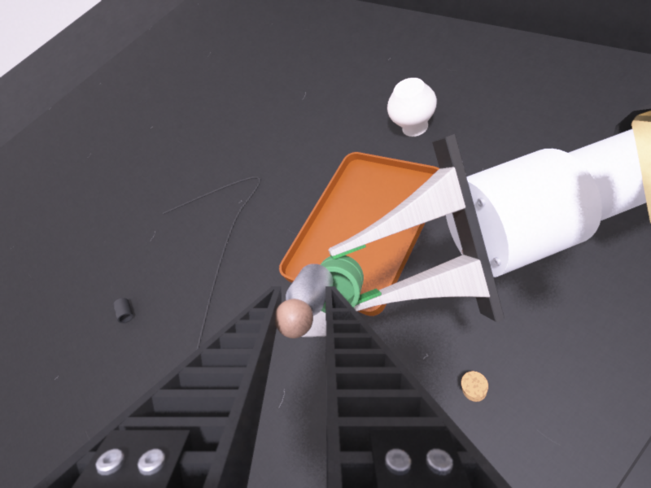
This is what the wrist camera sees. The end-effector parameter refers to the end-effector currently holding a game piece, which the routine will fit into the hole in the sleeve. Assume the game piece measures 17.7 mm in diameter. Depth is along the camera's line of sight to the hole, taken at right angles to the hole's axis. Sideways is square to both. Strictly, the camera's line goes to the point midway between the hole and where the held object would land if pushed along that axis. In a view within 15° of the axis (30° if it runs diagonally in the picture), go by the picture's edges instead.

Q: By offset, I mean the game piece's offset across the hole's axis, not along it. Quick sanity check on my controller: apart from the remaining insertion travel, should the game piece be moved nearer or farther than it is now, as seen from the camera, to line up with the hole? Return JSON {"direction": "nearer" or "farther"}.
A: {"direction": "farther"}
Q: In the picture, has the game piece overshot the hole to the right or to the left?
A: It has overshot to the left.
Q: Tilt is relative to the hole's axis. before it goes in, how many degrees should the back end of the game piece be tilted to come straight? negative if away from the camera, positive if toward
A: +5°
